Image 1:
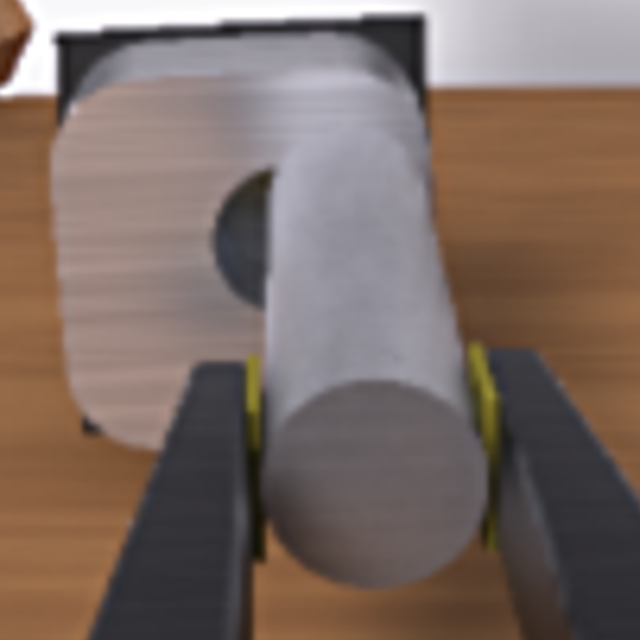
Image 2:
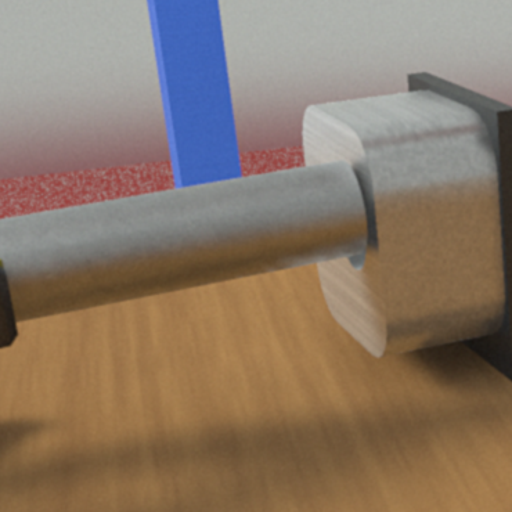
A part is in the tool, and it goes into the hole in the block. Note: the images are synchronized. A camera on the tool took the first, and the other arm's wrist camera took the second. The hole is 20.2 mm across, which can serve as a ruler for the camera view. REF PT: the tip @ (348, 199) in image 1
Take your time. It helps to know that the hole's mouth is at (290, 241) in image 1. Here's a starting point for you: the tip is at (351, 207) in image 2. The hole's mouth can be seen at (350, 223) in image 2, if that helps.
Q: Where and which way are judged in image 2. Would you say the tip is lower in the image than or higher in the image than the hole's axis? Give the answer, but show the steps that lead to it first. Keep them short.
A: Tip at (351, 207), hole at (350, 223)
Gap along the axis ≈ 1.7 mm
Pushed straight in, it lands at (358, 206)
Its miss has a component of 15.8 px up in the image
Scale that way ≈ 4.78 px/mm
Offset = 15.8 / 4.78 = 3.3 mm
Answer: Higher

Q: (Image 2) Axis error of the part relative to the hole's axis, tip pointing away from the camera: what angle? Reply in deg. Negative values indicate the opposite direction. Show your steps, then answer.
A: If it were straight, the part would be seen about 74° from end-on
It's seen about 75° from end-on
Its rear end leans 75 - 74 = 1° farther from the camera, so its tip points closer to the camera
Answer: -1

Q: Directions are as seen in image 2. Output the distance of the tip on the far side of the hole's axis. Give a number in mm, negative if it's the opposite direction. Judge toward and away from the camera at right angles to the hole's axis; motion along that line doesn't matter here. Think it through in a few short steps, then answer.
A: Image 2: tip at (351, 207), hole at (350, 223)
Image 1: tip at (348, 199), hole at (290, 241)
Let g be the gap along the axis, d the offset away from image 2's camera, and s the offset downward in image 2
s ≈ -3.3 mm
In image 2 it looks -0.8 mm out along the axis: 0.96 g + 0.28 d = -0.8
In image 1 it looks 7.5 mm across the axis (right is positive): -0.96 d + 0.28 s = 7.5
Solving: g = 1.7 mm, d = -8.8 mm
Answer: -8.8

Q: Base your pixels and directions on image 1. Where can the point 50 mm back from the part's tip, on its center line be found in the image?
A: (360, 332)

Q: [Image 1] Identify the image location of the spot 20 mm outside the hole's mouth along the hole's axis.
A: (292, 286)

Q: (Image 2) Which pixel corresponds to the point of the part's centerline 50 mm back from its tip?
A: (108, 252)

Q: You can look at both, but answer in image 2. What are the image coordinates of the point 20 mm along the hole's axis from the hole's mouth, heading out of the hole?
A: (259, 239)

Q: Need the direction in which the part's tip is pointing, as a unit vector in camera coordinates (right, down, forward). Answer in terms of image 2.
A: [0.91, -0.23, 0.36]

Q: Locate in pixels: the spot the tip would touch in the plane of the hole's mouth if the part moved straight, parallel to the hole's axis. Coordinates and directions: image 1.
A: (347, 196)
